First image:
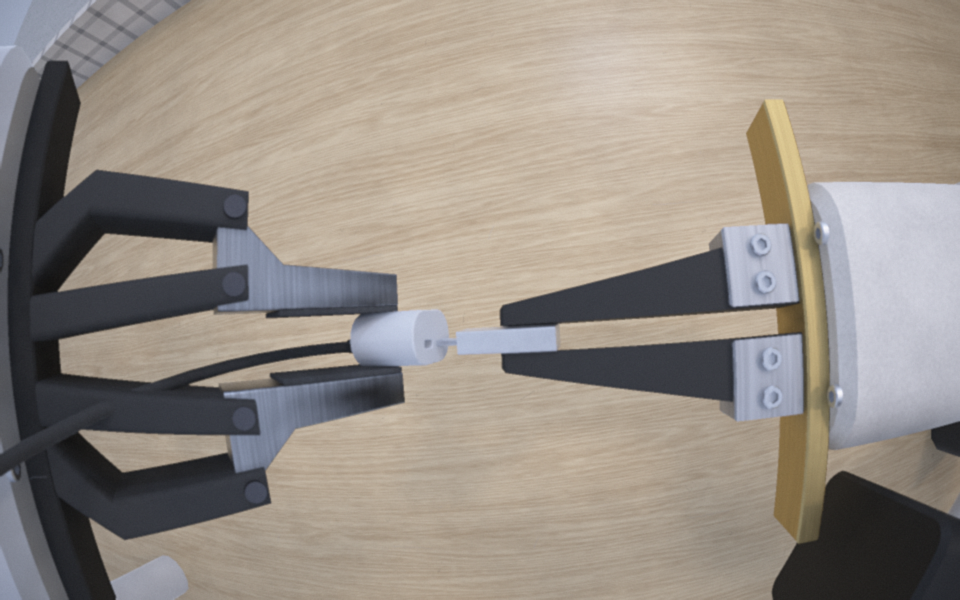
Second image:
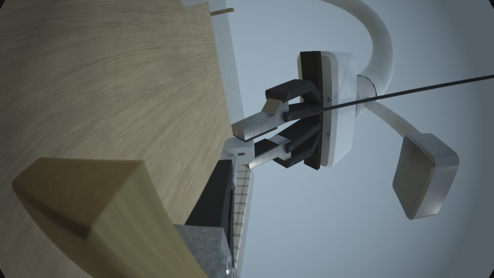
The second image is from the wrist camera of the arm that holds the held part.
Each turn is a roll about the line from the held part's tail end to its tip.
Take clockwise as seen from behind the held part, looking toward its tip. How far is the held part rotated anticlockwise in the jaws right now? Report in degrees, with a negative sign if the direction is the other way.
8
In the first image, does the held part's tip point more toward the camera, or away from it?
away
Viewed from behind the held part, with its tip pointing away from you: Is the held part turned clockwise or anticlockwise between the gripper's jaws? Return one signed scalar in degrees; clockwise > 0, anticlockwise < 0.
-8
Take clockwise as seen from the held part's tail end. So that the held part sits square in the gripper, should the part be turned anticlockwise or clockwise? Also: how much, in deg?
clockwise, 8°
